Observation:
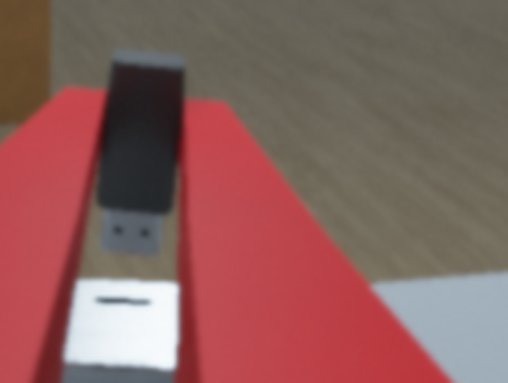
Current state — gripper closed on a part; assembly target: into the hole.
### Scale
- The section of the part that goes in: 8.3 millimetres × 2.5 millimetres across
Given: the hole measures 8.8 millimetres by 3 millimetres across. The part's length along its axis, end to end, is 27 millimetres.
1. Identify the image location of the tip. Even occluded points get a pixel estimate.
(129, 251)
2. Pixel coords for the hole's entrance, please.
(123, 301)
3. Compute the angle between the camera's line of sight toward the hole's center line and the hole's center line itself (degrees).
65
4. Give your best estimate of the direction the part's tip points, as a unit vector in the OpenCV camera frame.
[-0.10, 0.96, 0.27]
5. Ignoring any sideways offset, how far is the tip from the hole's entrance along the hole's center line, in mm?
9 mm
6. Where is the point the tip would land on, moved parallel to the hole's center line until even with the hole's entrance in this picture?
(128, 312)
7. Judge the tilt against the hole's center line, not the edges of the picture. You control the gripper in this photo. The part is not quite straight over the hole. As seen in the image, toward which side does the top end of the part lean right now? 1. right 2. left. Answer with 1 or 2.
1
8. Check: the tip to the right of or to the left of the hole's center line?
right
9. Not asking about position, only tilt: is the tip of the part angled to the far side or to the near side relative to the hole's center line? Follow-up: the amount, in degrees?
1 degree to the near side
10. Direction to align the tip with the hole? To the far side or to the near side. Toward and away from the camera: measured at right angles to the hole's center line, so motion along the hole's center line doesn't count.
far side
